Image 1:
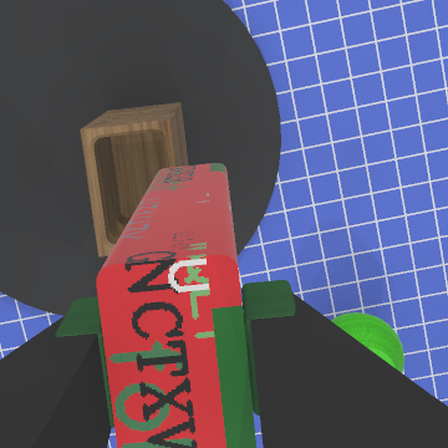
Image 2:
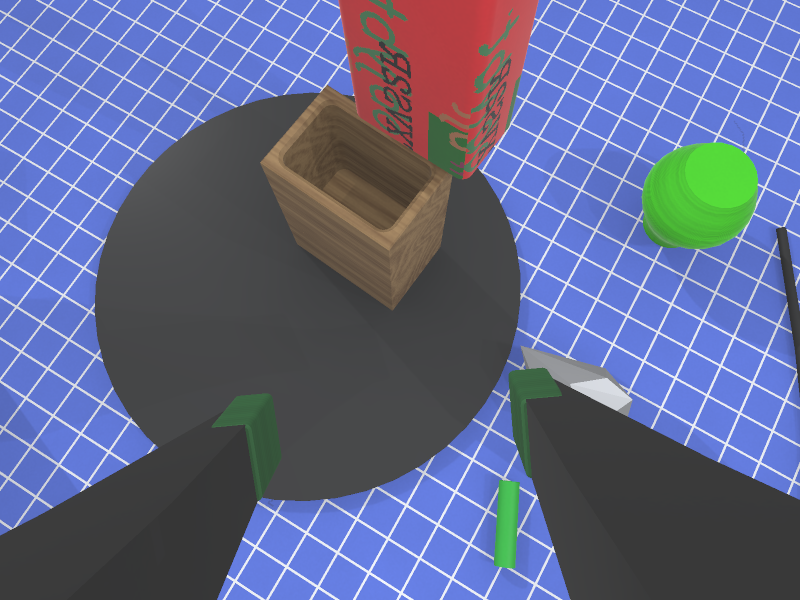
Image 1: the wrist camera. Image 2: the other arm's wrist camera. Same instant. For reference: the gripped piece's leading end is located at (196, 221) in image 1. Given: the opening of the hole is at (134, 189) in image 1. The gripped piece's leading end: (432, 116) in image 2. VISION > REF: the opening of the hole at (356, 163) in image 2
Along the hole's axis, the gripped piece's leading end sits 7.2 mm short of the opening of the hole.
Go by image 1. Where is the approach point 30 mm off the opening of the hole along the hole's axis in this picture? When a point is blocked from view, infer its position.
(121, 211)
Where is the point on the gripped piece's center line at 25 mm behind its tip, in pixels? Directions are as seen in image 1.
(194, 238)
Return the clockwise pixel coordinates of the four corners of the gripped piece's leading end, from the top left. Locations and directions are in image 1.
(155, 169), (226, 161), (237, 272), (167, 279)
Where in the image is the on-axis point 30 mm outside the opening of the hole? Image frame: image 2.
(346, 94)
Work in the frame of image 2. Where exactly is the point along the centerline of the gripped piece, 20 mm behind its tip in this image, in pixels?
(434, 61)
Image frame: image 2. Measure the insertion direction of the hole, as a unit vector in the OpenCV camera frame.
[0.00, 0.27, 0.96]
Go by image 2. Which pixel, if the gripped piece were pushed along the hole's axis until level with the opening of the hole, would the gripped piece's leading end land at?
(431, 131)
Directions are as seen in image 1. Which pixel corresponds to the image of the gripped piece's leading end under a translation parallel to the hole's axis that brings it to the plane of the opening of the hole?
(197, 215)
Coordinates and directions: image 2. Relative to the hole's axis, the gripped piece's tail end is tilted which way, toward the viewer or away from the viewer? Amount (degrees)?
away, 2.3°
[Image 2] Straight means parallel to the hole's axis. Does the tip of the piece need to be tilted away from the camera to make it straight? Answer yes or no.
yes
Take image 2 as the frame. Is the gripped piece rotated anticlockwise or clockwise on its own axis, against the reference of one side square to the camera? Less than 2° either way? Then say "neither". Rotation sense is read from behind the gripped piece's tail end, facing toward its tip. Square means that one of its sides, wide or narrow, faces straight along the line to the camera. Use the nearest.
clockwise
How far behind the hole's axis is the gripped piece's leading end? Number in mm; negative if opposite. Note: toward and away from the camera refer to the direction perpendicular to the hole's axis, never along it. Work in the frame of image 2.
8
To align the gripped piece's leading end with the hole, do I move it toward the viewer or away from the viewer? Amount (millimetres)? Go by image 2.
toward, 8 mm
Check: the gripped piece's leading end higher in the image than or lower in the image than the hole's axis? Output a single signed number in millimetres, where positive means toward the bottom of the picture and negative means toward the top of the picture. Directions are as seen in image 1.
8
